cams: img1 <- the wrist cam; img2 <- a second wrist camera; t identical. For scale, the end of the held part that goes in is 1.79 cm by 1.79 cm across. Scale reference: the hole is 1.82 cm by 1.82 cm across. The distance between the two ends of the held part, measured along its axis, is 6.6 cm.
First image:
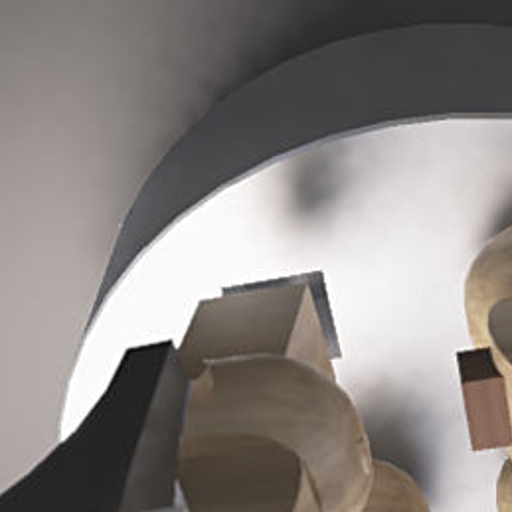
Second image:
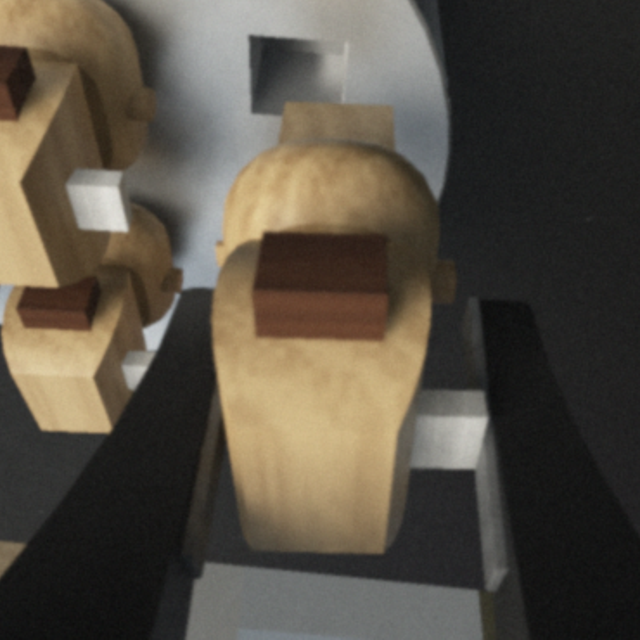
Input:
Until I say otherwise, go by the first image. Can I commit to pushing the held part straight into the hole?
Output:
Not yet. Swing the held part's rear end 8° right and 3° towards the camera, pivoting on its tip. Twist it 3° clockwise, as seen from its rear end. Shift the held part 2.0 mm right and 8.1 mm away from the camera. Then slide it straight in.
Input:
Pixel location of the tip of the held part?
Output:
(269, 335)
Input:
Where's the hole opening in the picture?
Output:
(282, 323)
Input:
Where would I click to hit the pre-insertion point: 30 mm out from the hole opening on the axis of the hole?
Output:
(274, 423)
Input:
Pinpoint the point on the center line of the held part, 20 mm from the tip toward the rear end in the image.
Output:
(243, 412)
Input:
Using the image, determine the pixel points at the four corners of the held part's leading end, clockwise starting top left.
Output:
(203, 298), (306, 282), (333, 372), (234, 384)
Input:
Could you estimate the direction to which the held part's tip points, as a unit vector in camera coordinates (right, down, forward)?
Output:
[0.17, -0.52, 0.84]
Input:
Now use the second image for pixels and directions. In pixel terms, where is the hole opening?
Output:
(297, 79)
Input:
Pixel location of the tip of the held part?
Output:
(338, 146)
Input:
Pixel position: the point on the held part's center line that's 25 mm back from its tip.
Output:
(333, 238)
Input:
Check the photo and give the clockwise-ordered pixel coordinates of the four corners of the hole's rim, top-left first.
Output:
(248, 34), (348, 42), (341, 120), (250, 113)
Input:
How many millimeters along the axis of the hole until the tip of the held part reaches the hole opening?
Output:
17.7 mm
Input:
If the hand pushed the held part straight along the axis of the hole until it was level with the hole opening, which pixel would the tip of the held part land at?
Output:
(341, 84)
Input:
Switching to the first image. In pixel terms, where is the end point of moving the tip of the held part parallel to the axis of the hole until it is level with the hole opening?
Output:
(274, 281)
